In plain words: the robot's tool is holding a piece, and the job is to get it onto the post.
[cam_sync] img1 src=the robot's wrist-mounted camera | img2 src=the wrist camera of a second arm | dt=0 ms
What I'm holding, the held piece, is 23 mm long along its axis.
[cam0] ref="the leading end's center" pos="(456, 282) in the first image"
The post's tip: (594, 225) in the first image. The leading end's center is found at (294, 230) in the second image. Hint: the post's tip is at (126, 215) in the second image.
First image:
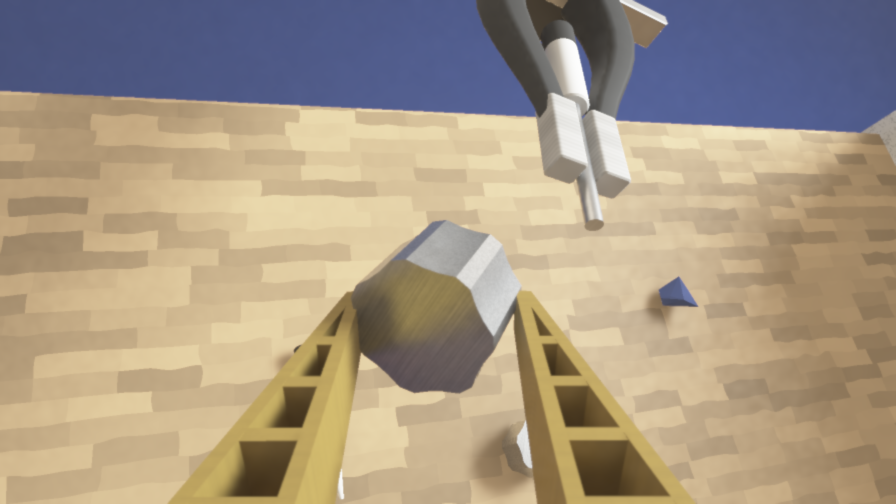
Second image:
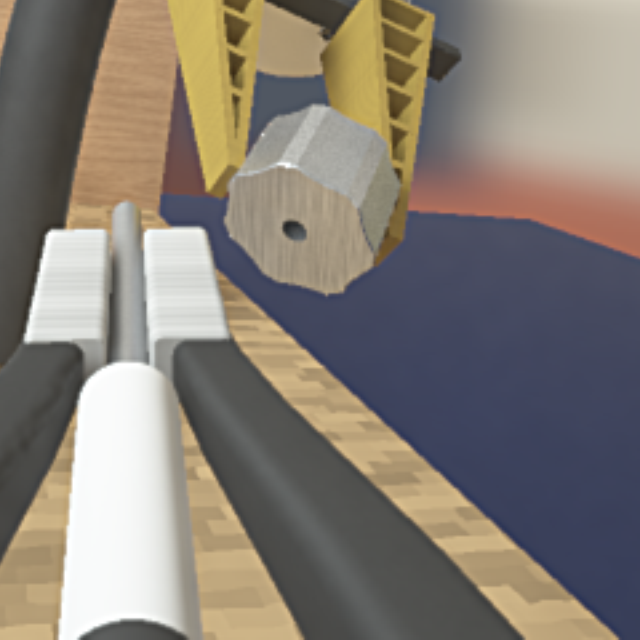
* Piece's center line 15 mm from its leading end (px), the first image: (432, 312)
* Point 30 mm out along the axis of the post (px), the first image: (613, 325)
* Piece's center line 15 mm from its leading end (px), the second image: (316, 187)
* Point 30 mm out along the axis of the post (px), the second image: (126, 152)
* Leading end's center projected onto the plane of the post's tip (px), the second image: (320, 283)
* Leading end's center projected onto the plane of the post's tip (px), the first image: (455, 219)

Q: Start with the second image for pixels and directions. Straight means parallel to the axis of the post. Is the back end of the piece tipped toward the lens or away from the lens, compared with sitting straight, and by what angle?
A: Toward the lens, 8°

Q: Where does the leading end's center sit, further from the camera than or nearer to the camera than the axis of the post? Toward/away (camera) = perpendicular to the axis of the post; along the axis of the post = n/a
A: Further

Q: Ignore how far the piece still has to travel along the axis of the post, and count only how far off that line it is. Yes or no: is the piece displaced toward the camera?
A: No

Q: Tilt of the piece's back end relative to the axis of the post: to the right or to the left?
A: Right

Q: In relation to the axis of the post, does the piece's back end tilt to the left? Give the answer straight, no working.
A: No

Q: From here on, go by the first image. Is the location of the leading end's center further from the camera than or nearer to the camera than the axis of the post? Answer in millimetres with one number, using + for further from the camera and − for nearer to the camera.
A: -8.7

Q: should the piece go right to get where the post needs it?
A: yes

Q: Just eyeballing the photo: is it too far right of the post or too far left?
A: It's too far left.
